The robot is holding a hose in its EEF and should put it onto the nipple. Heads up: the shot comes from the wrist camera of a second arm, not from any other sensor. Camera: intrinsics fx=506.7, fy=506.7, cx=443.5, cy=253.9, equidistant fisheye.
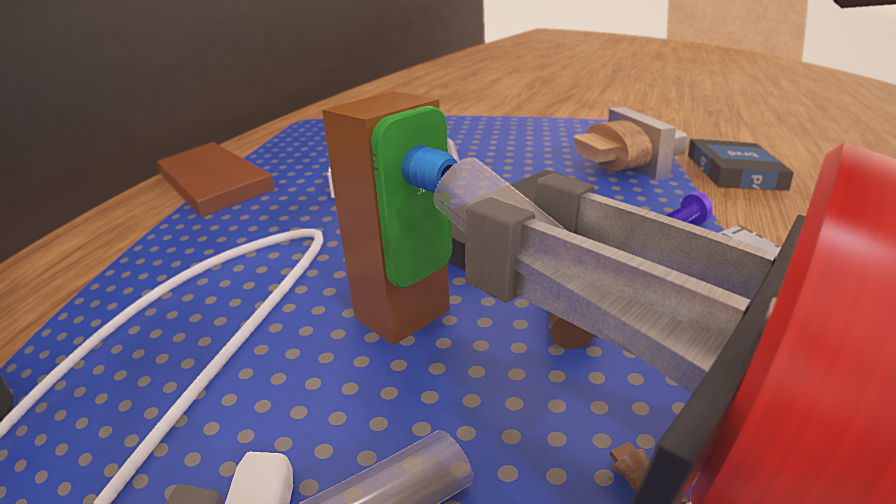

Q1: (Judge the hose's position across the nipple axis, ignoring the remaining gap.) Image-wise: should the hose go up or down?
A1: Up
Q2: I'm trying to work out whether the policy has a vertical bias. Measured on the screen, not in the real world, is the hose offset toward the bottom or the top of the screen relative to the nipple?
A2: Bottom
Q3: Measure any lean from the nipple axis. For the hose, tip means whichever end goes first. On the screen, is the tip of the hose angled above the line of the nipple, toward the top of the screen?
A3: Yes
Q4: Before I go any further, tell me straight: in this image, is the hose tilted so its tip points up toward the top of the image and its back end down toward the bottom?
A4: Yes
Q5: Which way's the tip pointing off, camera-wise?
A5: Toward the camera.
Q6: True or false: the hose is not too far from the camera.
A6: True
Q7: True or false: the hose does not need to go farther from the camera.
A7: False
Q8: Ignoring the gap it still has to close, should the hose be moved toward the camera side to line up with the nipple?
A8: No
